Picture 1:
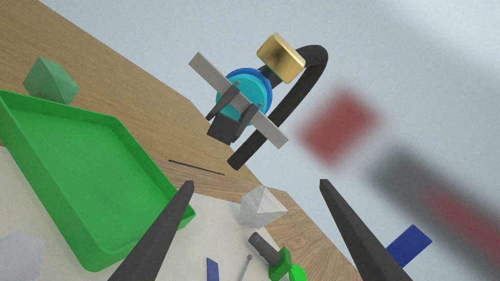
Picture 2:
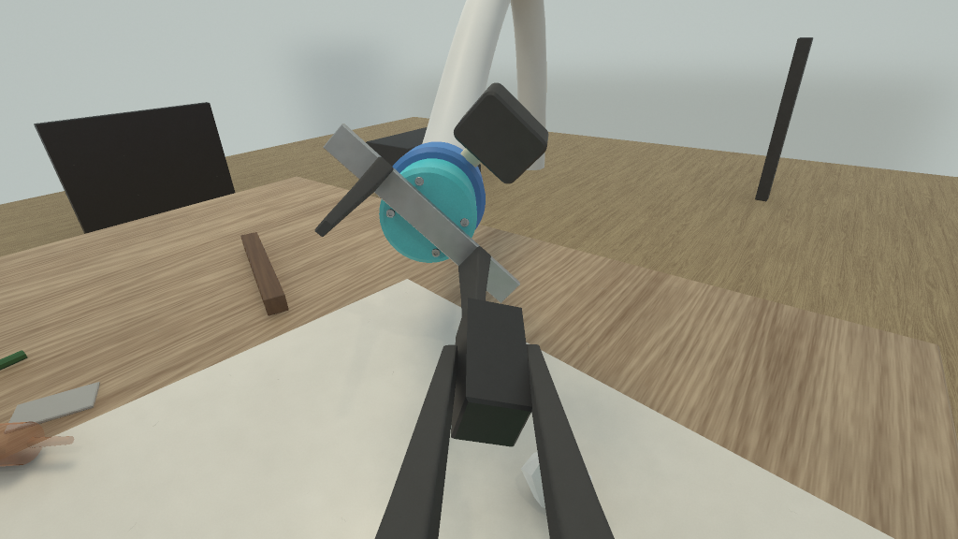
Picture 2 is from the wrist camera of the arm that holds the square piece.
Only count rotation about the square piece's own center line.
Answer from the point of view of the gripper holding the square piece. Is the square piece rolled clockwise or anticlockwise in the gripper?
Clockwise
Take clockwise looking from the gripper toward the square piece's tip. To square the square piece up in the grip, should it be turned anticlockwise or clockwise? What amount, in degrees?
16° anticlockwise
